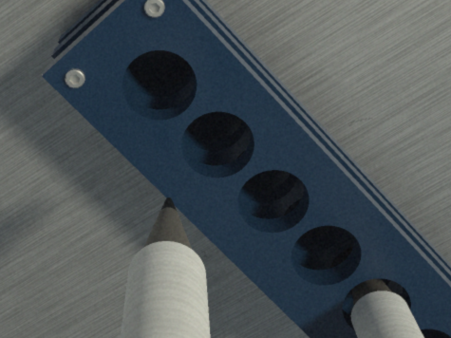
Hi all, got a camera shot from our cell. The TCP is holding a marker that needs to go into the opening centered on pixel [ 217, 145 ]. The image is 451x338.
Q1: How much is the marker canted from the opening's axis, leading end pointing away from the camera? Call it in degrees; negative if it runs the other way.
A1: 2

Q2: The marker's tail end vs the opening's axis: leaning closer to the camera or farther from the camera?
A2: closer

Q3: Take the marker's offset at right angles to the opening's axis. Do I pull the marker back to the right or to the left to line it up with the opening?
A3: right

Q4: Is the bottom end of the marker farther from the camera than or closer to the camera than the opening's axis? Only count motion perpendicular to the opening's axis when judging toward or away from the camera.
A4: farther

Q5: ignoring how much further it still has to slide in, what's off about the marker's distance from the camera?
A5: it's too far
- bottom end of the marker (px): (168,200)
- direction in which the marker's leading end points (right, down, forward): [0.05, -0.26, 0.96]
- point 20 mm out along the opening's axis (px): (225,187)
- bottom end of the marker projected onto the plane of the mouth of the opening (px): (168,175)
